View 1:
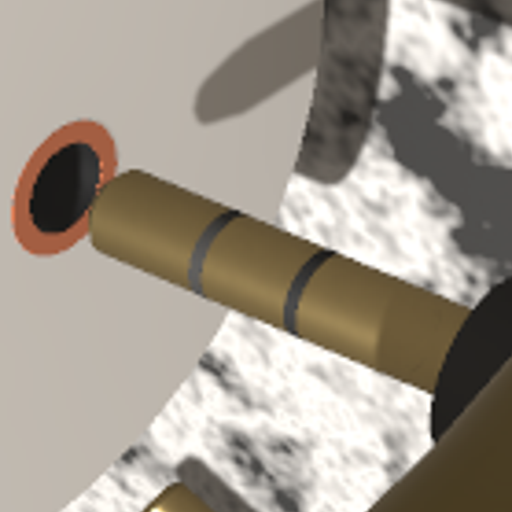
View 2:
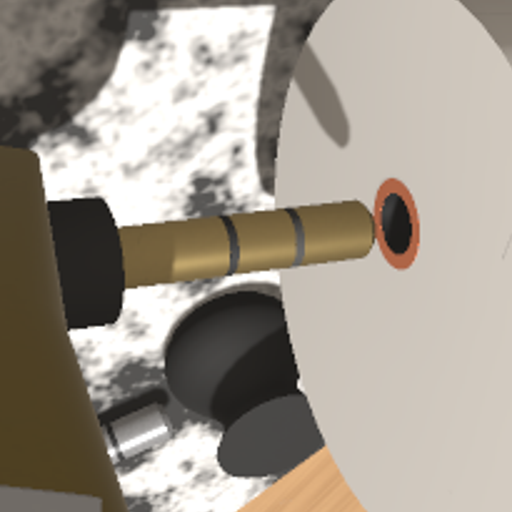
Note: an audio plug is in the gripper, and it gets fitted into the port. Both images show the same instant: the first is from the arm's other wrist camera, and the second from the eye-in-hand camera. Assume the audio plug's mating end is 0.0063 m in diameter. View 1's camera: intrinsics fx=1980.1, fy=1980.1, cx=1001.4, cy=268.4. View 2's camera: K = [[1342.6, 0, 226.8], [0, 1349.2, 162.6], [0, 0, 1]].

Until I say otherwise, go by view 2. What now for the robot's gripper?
It's lined up and straight, so slide it straight in.
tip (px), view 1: (110, 207)
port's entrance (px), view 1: (65, 188)
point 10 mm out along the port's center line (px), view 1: (186, 237)
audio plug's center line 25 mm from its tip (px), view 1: (420, 338)
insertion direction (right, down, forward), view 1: [-0.92, -0.35, 0.18]
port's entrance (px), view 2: (396, 224)
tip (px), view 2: (366, 228)
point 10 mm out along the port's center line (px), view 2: (314, 234)
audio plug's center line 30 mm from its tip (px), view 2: (103, 260)
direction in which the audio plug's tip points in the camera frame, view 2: [0.92, -0.09, 0.39]
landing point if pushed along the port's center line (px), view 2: (396, 224)
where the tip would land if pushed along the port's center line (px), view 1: (65, 188)
